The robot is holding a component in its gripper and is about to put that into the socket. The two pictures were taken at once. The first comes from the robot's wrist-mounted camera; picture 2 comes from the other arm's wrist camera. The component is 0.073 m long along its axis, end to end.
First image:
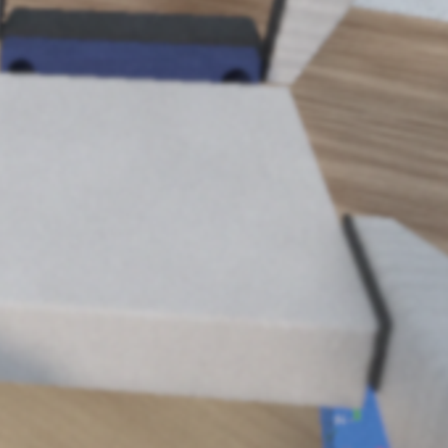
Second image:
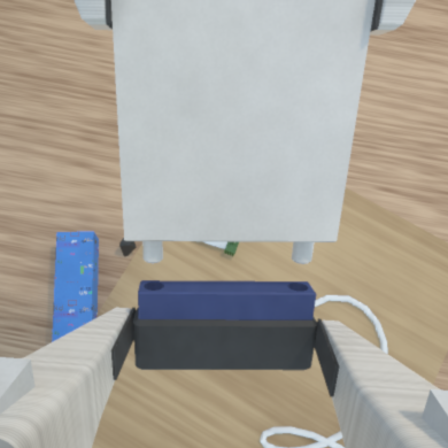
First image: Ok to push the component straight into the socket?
Yes. It's lined up and straight, so slide it straight in.
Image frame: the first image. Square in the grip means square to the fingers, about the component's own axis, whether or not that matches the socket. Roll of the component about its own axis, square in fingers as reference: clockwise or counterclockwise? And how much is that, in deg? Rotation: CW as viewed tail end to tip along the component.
0.0°
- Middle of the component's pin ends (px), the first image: (127, 92)
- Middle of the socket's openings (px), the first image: (127, 77)
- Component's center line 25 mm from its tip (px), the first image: (124, 154)
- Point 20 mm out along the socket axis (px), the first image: (125, 121)
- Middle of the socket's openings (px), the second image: (226, 286)
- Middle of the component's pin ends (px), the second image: (227, 260)
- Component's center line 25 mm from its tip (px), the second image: (232, 162)
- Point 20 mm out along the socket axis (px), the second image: (230, 213)
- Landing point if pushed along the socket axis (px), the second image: (226, 286)
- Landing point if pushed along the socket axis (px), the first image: (127, 77)
